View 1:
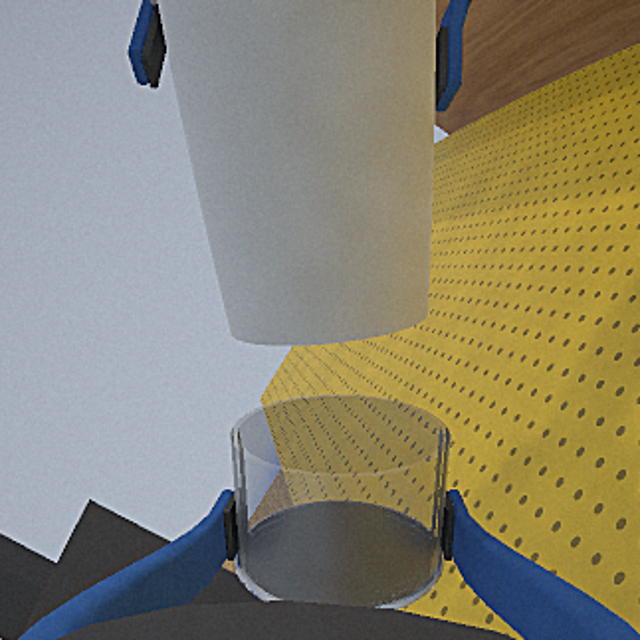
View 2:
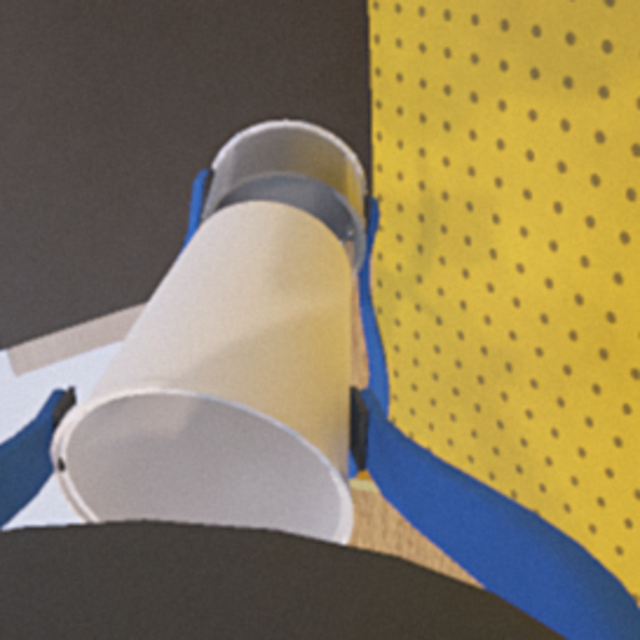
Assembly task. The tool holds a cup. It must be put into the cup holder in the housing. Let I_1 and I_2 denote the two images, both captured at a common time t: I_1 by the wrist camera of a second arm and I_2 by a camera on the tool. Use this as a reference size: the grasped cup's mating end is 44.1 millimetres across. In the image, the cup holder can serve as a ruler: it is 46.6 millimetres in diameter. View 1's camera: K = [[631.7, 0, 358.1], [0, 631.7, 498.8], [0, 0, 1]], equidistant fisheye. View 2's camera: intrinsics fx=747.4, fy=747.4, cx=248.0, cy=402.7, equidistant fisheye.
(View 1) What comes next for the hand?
Swing the cup's rear end 6° right, pivoting on its leading end. Move the cup 3 mm right and 6 mm to the near side. Then push it straight in.

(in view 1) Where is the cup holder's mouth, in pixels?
(340, 429)

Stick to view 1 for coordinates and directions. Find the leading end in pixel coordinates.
(329, 318)

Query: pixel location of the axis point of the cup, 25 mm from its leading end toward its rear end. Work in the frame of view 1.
(317, 206)

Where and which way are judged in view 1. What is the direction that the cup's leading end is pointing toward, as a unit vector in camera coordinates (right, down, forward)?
[0.08, 0.87, 0.49]

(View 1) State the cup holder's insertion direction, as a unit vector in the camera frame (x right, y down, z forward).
[-0.02, 0.88, 0.47]

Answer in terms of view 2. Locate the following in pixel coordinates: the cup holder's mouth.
(281, 245)

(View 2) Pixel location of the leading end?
(268, 273)

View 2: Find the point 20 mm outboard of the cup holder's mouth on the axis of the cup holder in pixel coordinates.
(277, 283)

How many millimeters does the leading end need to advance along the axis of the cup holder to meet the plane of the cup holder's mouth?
24 mm

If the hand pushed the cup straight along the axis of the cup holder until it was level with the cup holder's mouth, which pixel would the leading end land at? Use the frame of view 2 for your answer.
(274, 227)

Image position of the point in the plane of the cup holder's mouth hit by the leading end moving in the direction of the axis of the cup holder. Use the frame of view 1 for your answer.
(328, 419)

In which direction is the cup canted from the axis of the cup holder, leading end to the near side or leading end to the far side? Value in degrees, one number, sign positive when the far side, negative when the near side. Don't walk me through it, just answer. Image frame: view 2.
-1

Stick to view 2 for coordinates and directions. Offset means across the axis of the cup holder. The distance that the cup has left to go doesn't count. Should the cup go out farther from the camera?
Yes

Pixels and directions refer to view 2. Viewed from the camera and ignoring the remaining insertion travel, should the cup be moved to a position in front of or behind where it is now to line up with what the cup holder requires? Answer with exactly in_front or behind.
behind
